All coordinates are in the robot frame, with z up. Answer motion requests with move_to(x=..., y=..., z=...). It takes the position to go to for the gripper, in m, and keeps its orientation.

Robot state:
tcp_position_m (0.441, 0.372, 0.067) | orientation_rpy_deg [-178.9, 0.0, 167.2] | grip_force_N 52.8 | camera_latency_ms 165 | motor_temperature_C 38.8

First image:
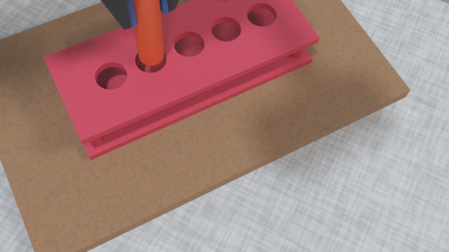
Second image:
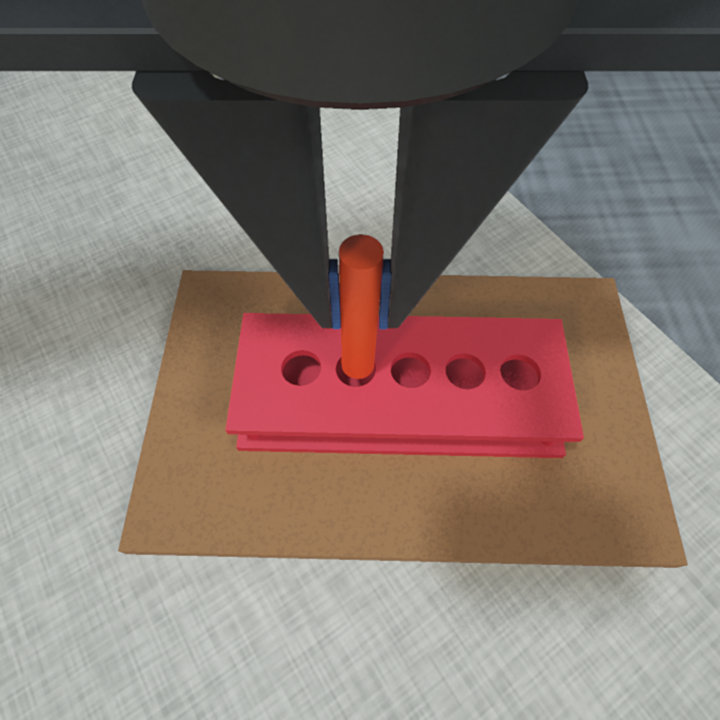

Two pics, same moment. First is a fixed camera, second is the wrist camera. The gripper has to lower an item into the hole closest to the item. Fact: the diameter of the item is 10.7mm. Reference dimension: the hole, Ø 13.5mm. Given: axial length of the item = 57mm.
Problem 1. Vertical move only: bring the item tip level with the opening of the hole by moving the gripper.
move_to(x=0.441, y=0.372, z=0.065)
